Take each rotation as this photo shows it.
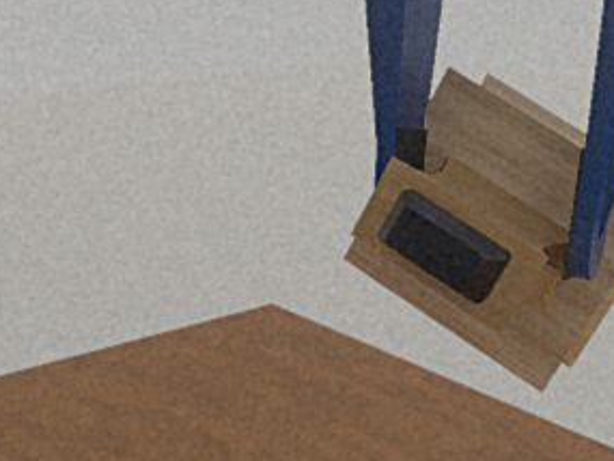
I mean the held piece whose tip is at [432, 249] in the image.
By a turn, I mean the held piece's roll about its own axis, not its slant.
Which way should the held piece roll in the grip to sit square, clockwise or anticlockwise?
anticlockwise
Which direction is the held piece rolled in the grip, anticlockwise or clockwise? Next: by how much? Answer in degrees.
24.5 deg clockwise
